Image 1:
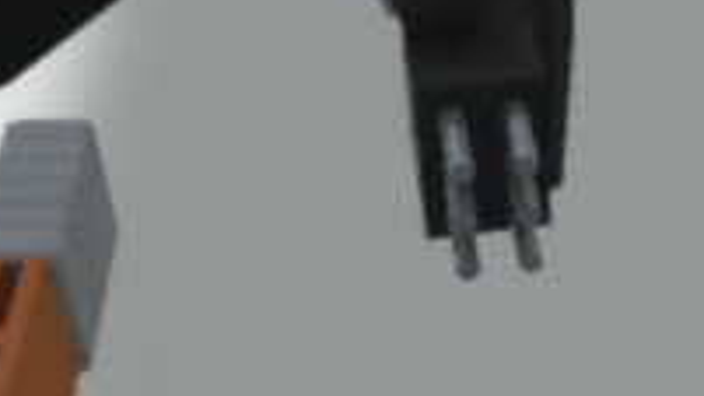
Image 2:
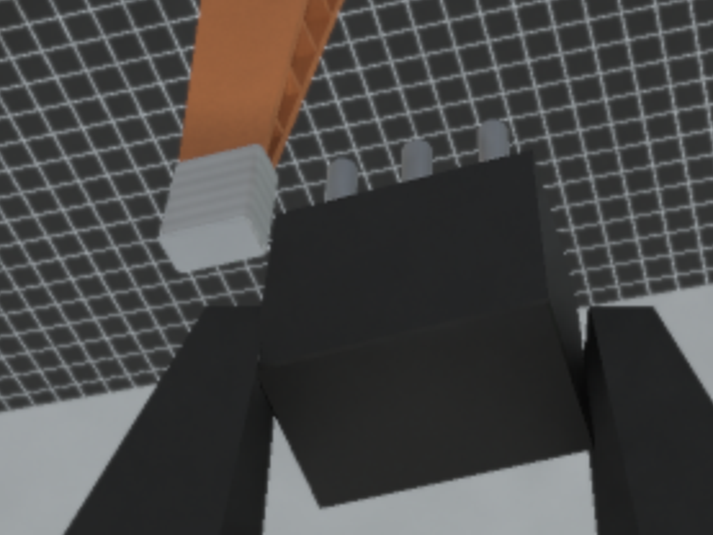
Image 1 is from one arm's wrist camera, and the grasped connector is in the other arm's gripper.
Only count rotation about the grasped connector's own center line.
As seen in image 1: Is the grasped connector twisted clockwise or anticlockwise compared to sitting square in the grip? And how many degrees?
17° clockwise
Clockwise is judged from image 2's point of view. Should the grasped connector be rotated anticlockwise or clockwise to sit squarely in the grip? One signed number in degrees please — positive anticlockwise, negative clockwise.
-17
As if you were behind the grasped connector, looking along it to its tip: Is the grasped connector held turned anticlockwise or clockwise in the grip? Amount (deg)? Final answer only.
17° anticlockwise
